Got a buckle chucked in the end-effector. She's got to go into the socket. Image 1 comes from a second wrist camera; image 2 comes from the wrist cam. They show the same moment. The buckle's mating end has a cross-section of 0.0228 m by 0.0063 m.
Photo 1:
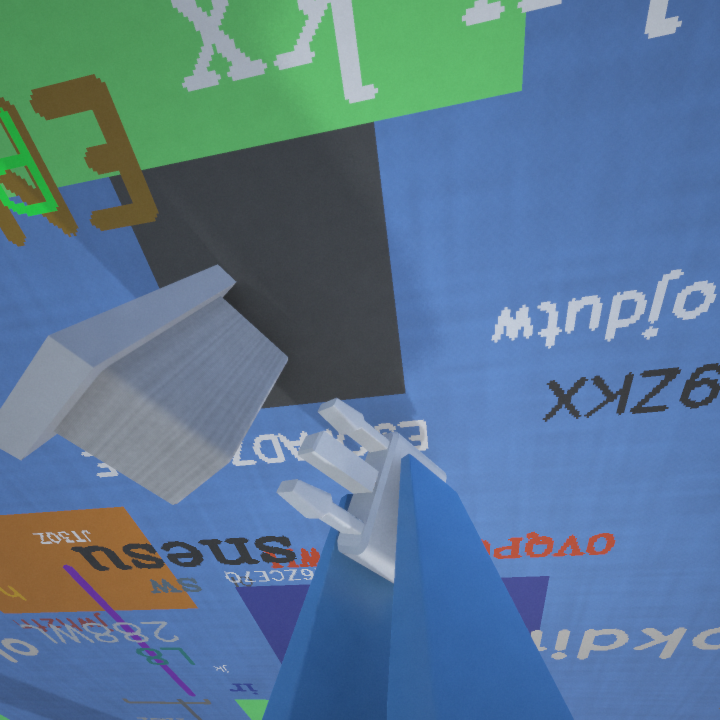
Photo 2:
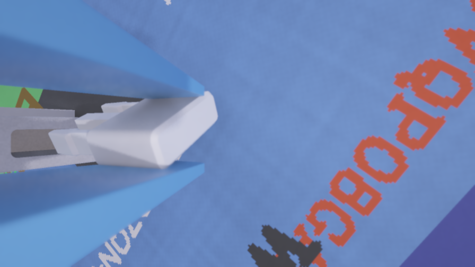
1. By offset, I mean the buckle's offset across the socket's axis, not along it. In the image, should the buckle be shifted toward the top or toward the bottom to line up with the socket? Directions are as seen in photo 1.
Toward the bottom
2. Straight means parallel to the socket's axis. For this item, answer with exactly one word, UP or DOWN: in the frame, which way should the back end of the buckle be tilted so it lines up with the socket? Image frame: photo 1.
DOWN
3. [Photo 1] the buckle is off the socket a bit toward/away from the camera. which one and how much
toward, 3 mm
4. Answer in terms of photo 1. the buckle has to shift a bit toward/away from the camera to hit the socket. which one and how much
away, 3 mm
